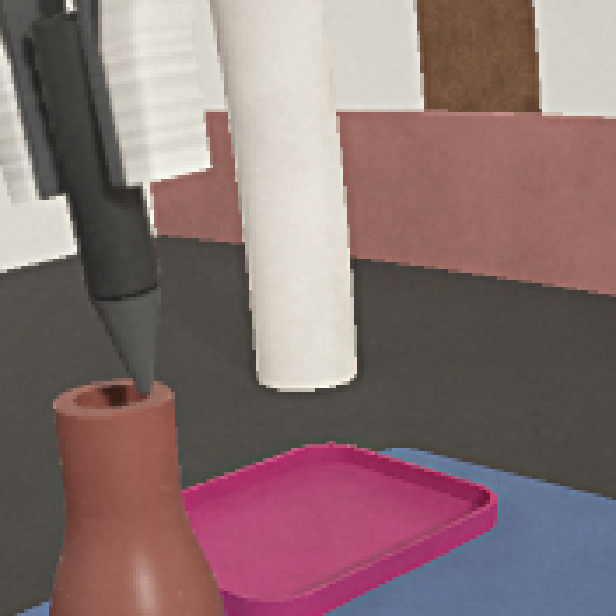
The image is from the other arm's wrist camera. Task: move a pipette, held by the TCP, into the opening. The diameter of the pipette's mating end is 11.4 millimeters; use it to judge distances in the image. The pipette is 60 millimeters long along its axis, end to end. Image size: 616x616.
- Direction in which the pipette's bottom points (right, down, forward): [0.21, 0.90, 0.38]

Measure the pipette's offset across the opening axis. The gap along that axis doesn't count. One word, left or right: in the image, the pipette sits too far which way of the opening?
right

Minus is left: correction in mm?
-5.4 mm
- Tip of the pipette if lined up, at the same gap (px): (110, 382)
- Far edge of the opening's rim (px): (111, 385)
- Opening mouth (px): (112, 396)
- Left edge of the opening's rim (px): (73, 400)
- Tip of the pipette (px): (145, 390)
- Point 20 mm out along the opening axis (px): (98, 277)

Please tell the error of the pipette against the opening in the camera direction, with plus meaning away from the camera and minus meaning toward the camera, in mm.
-7.2 mm

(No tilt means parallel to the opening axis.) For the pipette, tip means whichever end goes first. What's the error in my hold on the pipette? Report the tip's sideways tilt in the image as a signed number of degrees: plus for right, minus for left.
5.1°

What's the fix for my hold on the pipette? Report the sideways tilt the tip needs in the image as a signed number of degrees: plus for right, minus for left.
-5.1°
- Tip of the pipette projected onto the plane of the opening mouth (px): (147, 405)
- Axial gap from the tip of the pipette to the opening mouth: 2.5 mm
